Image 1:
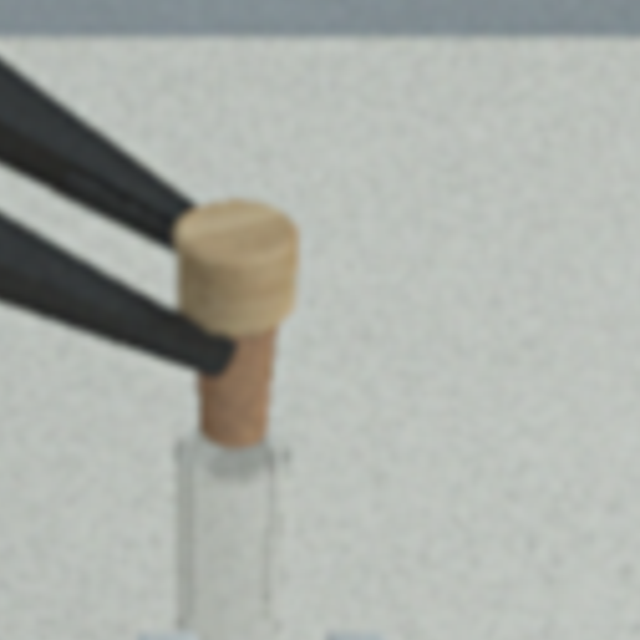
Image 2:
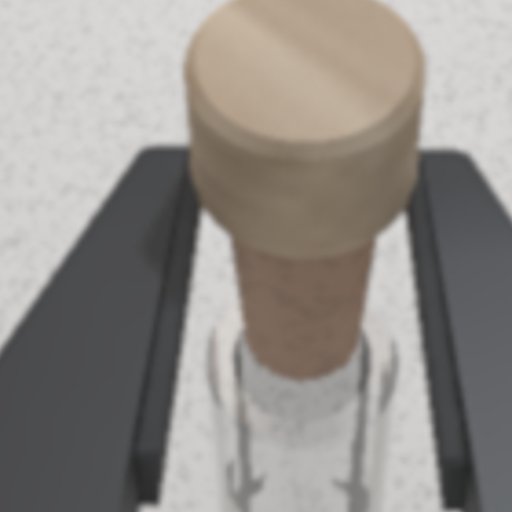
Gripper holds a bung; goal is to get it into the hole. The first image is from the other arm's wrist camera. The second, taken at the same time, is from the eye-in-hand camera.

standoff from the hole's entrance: 5.3 mm
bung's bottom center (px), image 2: (302, 327)
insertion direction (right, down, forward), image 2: [0.00, 0.75, 0.66]
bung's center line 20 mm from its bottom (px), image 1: (235, 331)
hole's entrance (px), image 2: (302, 356)
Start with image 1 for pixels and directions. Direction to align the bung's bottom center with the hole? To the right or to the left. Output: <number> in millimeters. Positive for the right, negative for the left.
-0.1
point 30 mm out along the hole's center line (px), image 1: (235, 307)
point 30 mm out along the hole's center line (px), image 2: (303, 174)
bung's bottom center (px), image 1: (233, 427)
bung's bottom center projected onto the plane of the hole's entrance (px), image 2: (302, 355)
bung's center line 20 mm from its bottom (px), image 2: (303, 206)
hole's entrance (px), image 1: (232, 452)
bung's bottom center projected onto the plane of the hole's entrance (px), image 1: (232, 452)
